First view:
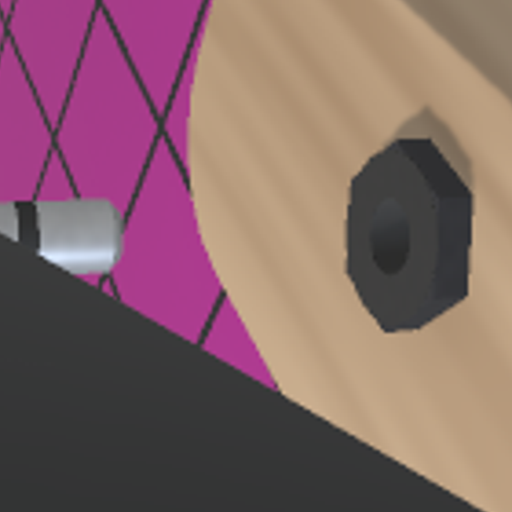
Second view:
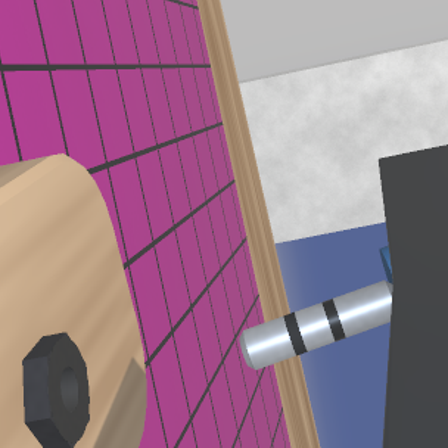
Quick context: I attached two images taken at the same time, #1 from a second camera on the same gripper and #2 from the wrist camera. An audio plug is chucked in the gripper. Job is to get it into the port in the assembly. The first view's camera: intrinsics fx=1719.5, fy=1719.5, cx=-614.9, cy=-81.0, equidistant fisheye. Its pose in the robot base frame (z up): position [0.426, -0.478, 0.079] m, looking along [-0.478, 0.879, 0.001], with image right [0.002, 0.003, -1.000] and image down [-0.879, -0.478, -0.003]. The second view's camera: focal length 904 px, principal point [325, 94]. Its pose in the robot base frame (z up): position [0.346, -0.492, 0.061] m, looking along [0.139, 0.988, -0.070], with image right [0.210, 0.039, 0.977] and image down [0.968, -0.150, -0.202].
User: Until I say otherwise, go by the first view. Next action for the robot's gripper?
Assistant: Tilt the audio plug's back end 10° towards the camera, pivoting on its tip. Shift the audio plug 1 mm down in the image and 1 mm towards the camera. Then guide it straight in.

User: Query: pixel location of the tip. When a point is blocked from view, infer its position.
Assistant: [117, 235]

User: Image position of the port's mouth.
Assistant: [390, 237]

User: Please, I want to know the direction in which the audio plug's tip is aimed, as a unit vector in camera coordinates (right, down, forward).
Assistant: [0.98, -0.02, -0.18]

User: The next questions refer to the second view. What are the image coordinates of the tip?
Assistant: [244, 352]

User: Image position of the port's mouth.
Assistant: [69, 389]

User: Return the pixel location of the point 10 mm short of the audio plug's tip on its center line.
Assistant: [353, 313]

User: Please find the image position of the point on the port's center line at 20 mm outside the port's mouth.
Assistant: [296, 346]

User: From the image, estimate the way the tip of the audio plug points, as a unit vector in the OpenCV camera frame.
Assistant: [-0.94, 0.32, -0.06]

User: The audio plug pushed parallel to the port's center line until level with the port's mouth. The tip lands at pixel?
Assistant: [74, 384]

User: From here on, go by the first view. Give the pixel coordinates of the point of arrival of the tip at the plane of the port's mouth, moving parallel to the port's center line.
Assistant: [380, 218]
